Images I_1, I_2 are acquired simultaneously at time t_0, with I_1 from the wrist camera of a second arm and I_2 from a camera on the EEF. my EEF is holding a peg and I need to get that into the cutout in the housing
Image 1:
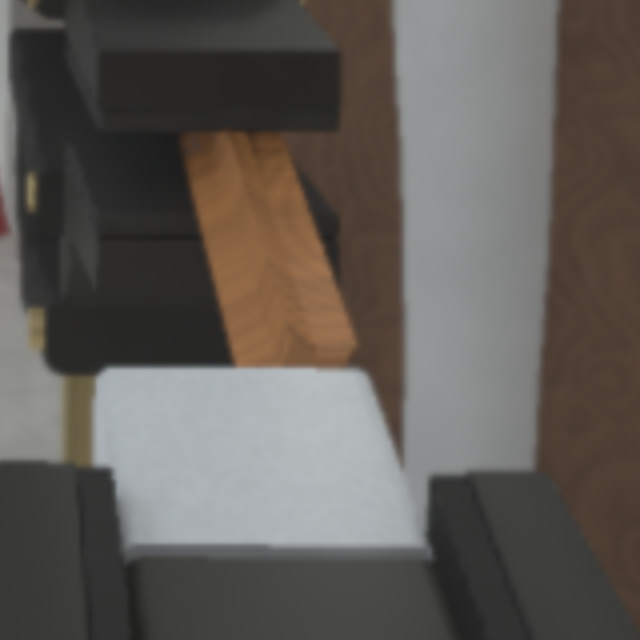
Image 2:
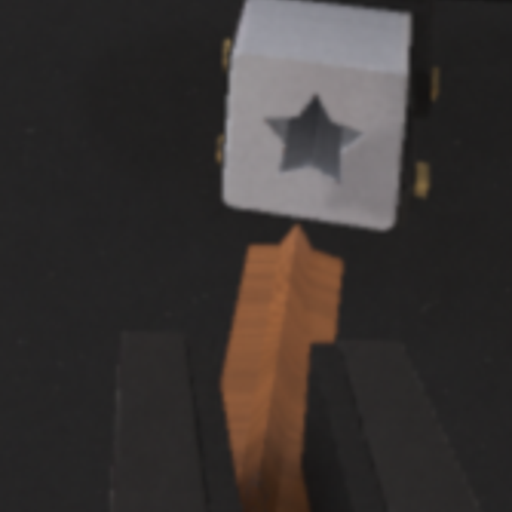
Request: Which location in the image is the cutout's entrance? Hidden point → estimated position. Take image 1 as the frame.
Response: (227,481)
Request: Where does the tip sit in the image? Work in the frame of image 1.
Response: (304,382)
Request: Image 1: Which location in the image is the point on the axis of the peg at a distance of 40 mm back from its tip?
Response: (231,141)
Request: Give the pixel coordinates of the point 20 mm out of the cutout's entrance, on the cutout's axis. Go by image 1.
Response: (192,328)
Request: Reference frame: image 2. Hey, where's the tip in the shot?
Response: (295,263)
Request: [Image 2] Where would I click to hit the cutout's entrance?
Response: (312,140)
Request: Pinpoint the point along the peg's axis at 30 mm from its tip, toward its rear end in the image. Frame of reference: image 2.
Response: (264,466)
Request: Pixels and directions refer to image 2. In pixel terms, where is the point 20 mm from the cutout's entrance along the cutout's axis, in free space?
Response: (298,244)
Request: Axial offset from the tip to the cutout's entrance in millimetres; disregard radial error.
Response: 11.7 mm
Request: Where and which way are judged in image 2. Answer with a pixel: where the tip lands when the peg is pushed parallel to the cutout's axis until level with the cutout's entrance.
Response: (303,202)
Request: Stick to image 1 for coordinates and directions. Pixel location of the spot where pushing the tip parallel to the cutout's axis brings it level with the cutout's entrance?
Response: (333,476)
